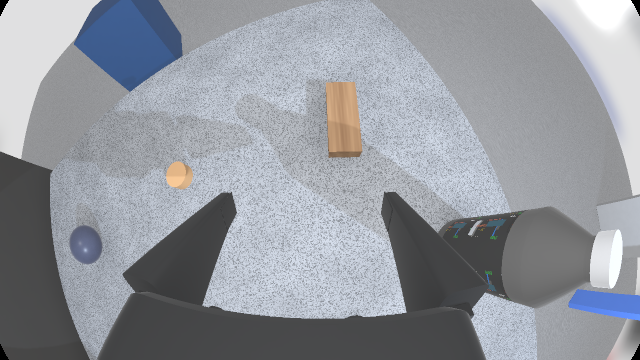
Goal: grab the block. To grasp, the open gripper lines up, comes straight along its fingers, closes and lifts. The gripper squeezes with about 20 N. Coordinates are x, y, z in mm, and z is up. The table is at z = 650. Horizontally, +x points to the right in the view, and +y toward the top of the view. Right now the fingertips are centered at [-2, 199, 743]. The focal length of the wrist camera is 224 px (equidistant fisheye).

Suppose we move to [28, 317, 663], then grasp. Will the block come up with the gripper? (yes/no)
yes

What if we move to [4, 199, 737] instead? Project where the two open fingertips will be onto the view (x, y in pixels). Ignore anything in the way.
[247, 203] and [389, 203]

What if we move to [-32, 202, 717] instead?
[211, 201] and [329, 202]

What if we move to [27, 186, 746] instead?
[279, 226] and [430, 222]

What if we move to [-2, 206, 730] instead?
[242, 194] and [376, 194]
